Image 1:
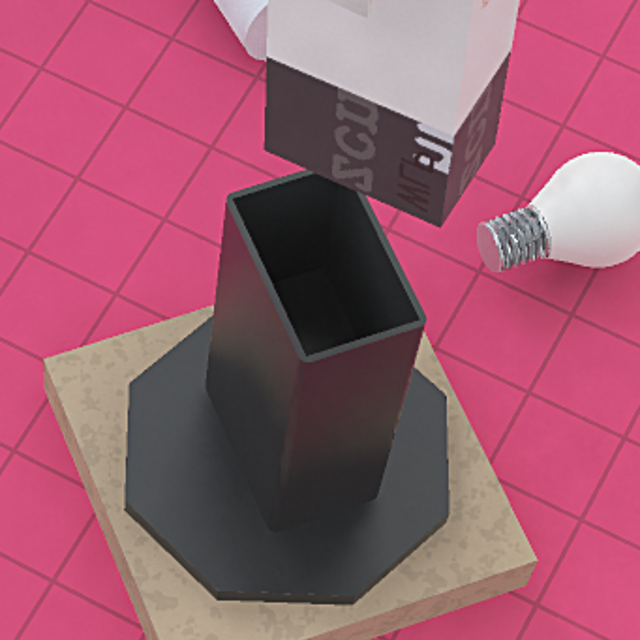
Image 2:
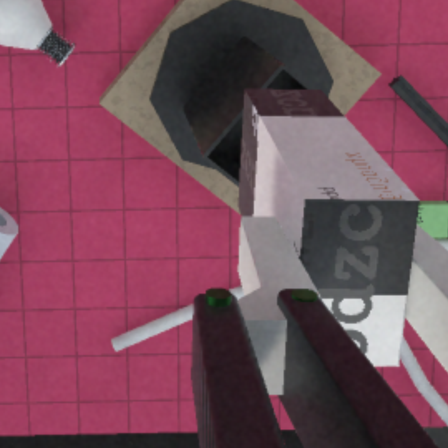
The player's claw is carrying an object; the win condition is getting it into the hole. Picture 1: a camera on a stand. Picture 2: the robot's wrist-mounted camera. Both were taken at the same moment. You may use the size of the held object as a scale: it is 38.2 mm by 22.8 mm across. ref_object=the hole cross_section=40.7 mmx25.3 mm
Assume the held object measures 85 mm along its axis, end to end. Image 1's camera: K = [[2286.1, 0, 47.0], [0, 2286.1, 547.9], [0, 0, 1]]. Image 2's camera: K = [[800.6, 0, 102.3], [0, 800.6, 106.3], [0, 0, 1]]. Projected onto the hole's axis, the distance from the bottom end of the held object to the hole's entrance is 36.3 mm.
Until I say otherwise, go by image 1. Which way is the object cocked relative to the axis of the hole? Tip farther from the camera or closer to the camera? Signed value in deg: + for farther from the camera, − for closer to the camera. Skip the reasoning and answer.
-2

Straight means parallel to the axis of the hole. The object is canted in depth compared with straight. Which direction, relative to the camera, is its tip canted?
Toward the camera

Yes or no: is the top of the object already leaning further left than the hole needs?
yes

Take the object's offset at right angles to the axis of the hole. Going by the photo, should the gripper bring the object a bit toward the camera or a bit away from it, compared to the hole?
A bit toward the camera, 3.5 mm.

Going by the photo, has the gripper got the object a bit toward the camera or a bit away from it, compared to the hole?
A bit away from the camera, 3.5 mm.

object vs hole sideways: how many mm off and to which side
6.3 mm, right

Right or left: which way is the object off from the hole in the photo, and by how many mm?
Right, 6.3 mm

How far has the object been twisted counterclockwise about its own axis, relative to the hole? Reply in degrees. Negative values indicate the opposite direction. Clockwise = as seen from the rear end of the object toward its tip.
+38

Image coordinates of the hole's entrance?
x=325, y=258

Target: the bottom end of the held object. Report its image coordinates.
x=379, y=148

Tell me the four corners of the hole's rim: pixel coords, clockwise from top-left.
x=232, y=198, x=342, y=164, x=420, y=319, x=306, y=356

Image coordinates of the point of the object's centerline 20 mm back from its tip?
x=385, y=81

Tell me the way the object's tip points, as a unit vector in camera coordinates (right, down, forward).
[0.07, 0.47, 0.88]

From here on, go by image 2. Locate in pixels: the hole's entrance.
x=271, y=135

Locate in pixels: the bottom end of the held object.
x=278, y=148

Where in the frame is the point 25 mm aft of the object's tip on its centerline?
x=294, y=179

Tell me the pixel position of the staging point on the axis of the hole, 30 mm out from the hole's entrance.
x=290, y=158

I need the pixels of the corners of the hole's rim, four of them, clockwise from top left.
x=282, y=68, x=337, y=113, x=260, y=199, x=206, y=156

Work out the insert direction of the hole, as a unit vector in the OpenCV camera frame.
[0.01, -0.21, 0.98]

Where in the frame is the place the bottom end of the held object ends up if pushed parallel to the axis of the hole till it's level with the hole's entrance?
x=256, y=122

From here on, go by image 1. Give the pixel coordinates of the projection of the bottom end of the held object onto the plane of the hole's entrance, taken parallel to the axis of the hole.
x=357, y=249
